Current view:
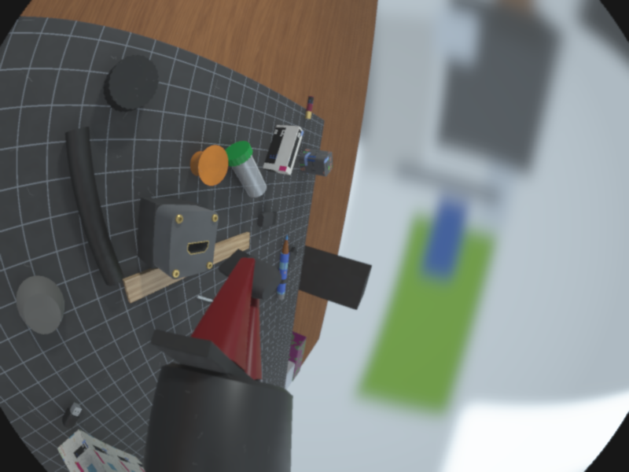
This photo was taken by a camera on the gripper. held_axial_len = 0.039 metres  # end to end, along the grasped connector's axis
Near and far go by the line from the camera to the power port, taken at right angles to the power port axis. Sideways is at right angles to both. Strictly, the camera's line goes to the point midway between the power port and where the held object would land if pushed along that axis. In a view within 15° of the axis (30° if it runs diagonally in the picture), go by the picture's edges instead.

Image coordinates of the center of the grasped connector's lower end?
[229, 261]

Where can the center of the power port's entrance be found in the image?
[198, 247]

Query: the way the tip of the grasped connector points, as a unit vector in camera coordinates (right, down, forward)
[-0.87, -0.33, 0.38]

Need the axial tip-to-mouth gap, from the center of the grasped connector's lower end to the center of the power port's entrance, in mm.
35.6 mm

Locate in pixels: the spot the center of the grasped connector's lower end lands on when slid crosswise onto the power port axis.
[229, 262]

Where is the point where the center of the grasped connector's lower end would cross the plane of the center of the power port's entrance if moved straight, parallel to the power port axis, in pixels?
[197, 246]

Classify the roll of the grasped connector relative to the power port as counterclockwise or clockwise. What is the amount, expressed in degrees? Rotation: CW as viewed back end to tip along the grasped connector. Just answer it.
counterclockwise, 35°

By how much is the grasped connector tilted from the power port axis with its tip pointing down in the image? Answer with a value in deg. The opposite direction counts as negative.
-6

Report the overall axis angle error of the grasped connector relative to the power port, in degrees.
6°
